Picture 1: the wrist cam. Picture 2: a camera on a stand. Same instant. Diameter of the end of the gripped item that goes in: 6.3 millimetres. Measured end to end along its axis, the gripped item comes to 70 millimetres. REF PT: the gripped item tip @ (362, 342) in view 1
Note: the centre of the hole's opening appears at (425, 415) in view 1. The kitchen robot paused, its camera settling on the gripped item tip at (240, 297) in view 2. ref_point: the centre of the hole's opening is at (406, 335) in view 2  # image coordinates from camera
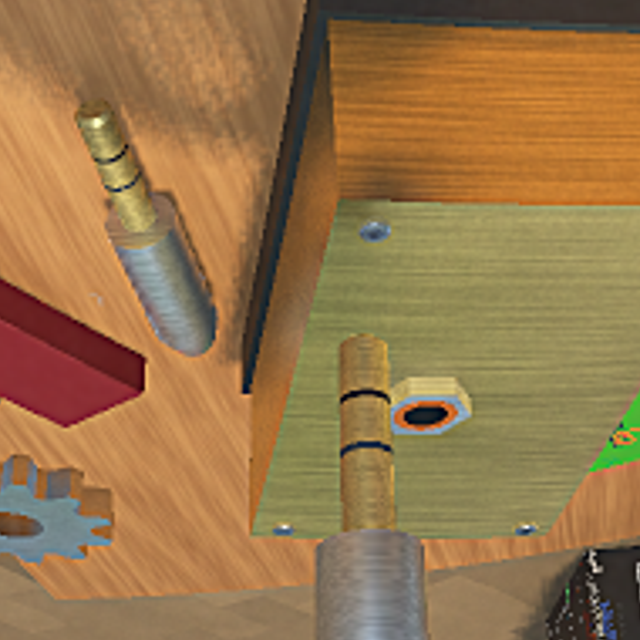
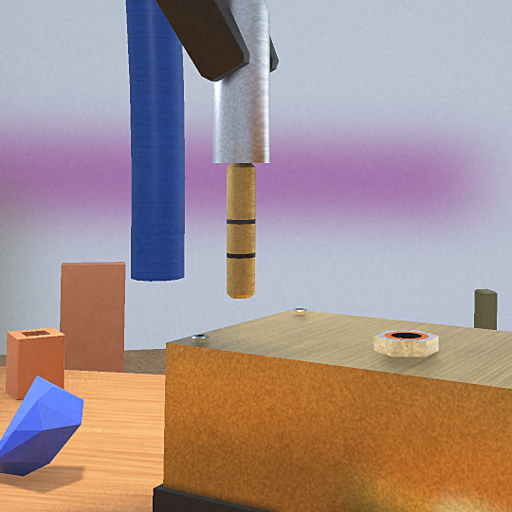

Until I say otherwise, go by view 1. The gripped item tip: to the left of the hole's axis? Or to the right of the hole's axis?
Left
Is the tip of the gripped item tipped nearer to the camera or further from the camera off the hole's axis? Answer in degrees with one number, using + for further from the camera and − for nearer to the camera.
0
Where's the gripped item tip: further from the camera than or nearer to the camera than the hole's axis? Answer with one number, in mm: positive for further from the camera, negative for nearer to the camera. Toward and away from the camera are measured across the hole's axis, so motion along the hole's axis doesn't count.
-36.1
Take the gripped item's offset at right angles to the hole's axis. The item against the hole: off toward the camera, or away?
toward the camera
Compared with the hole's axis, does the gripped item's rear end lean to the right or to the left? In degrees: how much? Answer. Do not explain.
Left, 1°
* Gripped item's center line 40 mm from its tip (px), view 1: (371, 626)
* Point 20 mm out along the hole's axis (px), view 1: (435, 530)
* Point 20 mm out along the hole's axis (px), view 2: (407, 245)
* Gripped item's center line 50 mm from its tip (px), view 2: (241, 73)
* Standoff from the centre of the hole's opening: 7.7 mm
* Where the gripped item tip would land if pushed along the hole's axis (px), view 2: (240, 331)
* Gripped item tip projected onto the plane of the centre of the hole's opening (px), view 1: (359, 294)
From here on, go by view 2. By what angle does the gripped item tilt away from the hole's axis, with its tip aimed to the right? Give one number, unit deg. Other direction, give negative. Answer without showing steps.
+1
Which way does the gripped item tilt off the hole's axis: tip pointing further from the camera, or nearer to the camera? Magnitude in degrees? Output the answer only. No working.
Further, 1°
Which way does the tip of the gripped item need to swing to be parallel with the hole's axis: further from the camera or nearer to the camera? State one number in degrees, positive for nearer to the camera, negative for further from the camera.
+1
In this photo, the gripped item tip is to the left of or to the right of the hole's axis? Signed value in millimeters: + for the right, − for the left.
-36.9
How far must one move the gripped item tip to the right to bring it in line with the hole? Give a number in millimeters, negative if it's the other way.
+36.9
